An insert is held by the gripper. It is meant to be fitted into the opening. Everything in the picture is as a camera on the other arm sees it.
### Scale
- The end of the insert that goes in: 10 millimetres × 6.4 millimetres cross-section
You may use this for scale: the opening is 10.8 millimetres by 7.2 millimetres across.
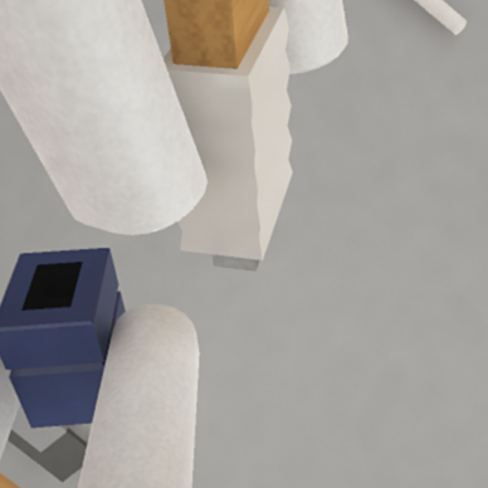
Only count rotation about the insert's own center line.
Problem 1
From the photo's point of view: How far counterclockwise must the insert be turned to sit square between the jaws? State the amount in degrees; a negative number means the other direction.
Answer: -20
